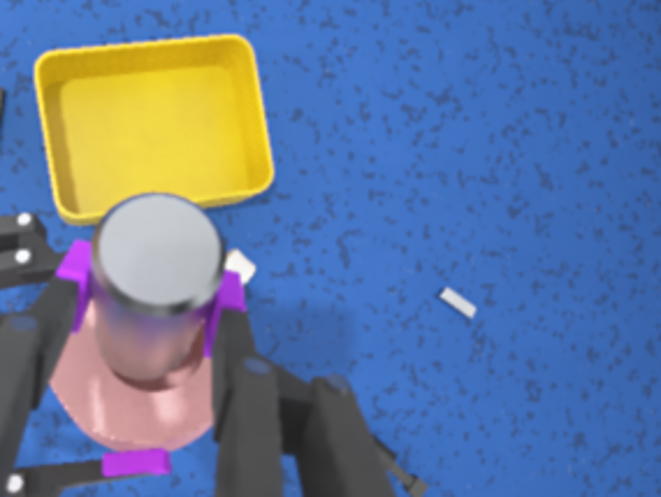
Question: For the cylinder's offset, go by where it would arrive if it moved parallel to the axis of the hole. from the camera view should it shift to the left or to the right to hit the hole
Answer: to the right

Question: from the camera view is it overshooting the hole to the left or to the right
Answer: to the left

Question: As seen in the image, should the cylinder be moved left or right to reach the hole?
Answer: Right

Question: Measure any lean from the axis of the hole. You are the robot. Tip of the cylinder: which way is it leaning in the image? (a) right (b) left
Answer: b

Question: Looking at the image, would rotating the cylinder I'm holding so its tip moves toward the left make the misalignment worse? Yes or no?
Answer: Yes

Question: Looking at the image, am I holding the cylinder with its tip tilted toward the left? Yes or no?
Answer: Yes
